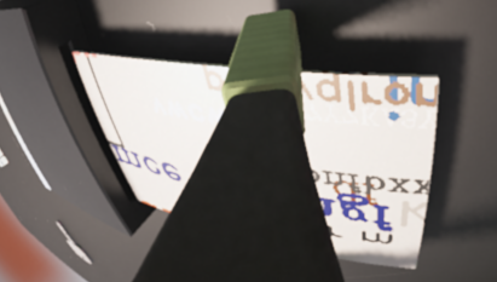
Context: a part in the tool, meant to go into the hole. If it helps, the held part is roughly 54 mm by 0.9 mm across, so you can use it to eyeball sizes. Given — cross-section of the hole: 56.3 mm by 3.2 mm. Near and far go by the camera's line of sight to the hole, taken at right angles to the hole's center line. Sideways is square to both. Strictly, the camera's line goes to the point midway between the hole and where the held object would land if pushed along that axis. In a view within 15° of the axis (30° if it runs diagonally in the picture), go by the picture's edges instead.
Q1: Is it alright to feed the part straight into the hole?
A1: Yes. It's lined up and straight, so slide it straight in.
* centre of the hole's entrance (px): (100, 132)
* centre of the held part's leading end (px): (107, 135)
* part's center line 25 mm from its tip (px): (168, 154)
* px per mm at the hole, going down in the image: 3.3
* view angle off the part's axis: 40°
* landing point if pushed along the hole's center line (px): (100, 132)
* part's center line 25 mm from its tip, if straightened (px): (167, 153)
